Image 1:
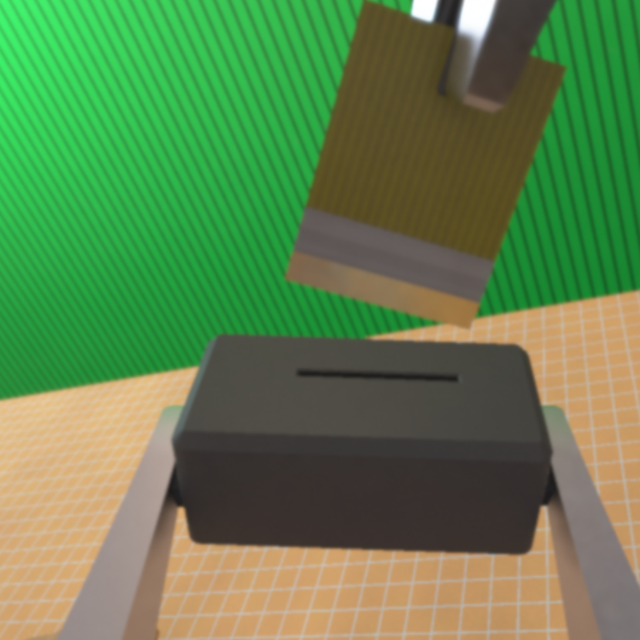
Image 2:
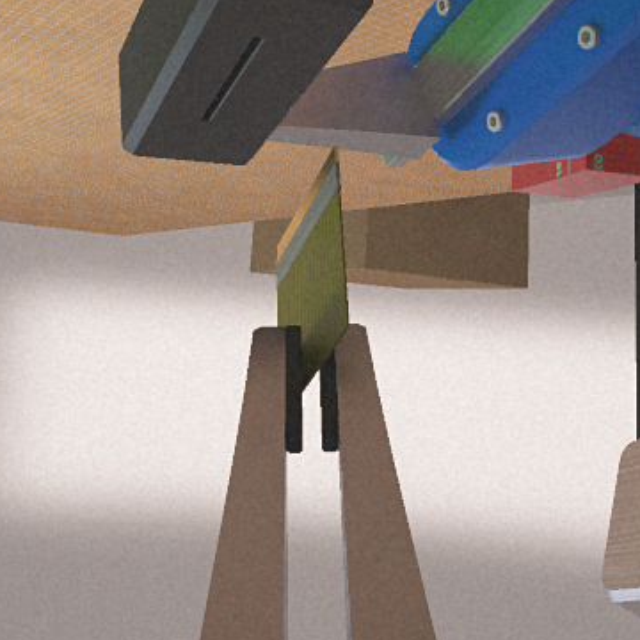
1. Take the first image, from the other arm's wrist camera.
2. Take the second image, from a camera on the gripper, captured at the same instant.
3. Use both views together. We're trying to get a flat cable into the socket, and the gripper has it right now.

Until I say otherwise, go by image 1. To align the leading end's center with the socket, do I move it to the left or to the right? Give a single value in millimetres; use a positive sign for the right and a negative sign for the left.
0.2

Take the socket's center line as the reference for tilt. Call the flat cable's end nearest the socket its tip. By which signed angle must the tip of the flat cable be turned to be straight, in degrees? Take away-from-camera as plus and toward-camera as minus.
+15°

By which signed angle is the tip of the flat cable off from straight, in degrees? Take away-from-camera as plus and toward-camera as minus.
-15°

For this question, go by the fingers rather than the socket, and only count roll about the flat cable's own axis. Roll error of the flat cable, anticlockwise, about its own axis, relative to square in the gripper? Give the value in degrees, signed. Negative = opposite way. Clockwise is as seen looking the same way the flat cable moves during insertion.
-23

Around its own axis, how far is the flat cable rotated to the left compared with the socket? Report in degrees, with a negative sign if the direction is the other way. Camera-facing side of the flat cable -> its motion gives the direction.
-1

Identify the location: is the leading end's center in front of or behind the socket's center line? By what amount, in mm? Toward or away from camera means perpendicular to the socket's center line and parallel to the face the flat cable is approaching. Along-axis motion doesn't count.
in front, 11.6 mm

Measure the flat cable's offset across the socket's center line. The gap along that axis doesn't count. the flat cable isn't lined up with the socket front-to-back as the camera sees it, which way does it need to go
back, away from the camera

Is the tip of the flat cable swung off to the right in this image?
No.
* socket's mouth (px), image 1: (378,375)
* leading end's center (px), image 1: (379,304)
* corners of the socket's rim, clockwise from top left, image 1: (298,369), (458,374), (459,380), (297,375)
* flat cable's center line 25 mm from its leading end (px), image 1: (438,120)
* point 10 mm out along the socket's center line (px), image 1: (380,325)
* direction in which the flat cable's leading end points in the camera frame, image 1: [-0.30, 0.91, 0.28]
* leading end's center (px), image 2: (306,199)
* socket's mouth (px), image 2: (230,82)
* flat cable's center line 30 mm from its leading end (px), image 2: (309,345)
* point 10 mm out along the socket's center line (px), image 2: (235,131)
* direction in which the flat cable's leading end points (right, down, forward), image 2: [-0.03, -0.66, 0.75]
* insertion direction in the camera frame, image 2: [-0.15, -0.87, 0.47]
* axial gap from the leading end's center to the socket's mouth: 21.9 mm
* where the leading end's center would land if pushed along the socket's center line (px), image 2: (289,91)
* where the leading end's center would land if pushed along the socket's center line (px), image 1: (375,425)

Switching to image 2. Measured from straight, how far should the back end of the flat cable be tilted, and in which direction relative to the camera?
20°, away from the camera

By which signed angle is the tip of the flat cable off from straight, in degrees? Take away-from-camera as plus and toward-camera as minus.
+20°
